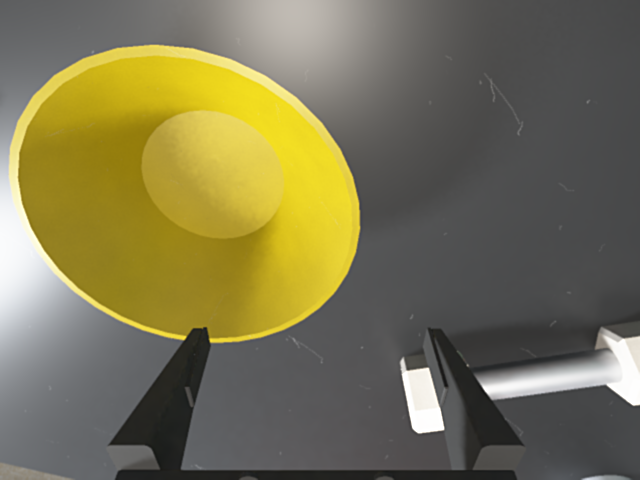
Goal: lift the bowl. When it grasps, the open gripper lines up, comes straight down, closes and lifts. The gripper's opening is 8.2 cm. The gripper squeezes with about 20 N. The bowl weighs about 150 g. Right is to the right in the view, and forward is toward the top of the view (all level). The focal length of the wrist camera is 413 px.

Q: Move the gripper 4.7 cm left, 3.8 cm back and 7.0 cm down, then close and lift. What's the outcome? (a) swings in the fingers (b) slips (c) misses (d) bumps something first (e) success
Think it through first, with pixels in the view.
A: Open fingertips: [164, 289] and [307, 290]
Their height above the table: 3.6 cm
Way in: a finger hits the bowl at [307, 314].
Answer: d

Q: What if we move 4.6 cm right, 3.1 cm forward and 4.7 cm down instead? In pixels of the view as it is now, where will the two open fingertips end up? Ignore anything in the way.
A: [329, 203] and [518, 204]

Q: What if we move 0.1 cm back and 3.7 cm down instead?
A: [227, 276] and [407, 277]
